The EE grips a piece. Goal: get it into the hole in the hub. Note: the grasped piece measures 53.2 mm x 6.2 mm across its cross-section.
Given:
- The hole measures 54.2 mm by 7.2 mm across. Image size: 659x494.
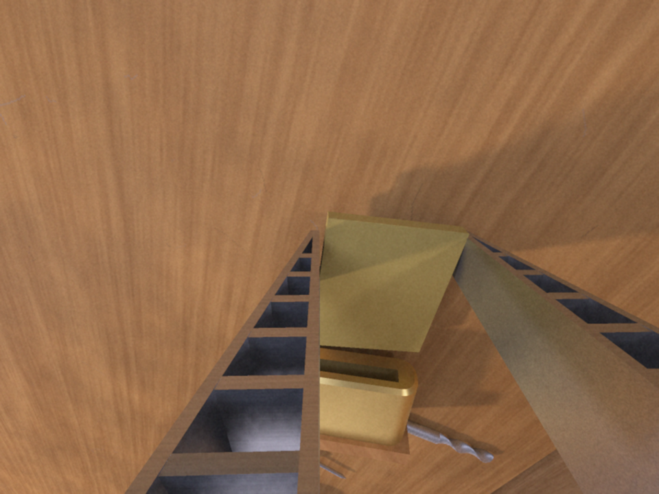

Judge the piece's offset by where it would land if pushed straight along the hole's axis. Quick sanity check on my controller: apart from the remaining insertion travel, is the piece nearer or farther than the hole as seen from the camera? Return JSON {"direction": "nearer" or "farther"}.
{"direction": "farther"}

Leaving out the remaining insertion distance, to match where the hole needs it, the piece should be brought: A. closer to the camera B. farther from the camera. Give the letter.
A

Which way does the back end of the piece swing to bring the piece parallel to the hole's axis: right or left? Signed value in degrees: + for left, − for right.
5.4

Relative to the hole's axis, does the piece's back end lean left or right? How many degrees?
Right, 5.4 degrees

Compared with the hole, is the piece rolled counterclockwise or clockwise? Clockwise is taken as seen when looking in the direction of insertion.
Counterclockwise

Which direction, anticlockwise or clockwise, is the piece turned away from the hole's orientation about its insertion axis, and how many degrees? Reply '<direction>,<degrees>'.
anticlockwise,9.4

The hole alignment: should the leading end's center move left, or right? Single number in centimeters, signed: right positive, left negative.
-0.89

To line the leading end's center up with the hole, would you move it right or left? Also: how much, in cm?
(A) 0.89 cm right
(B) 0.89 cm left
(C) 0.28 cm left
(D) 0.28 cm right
B

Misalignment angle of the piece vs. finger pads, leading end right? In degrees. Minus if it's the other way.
-7.0

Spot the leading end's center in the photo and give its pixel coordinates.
[364, 343]

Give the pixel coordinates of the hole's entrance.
[343, 368]

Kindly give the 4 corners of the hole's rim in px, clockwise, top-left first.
[291, 354], [397, 369], [398, 382], [288, 366]

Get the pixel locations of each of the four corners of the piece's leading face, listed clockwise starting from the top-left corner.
[310, 334], [415, 342], [419, 352], [309, 344]

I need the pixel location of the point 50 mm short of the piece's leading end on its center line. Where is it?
[388, 257]

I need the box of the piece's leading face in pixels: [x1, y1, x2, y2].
[309, 334, 419, 352]

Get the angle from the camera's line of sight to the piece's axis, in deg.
43.8 degrees

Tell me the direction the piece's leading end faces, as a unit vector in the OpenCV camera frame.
[-0.13, 0.86, 0.49]

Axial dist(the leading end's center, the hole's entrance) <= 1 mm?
No

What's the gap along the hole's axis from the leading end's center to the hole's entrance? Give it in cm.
1.34 cm

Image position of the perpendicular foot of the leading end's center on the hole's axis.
[345, 349]

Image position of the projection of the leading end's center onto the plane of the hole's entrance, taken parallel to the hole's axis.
[361, 362]

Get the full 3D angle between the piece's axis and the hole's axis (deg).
5.4 degrees
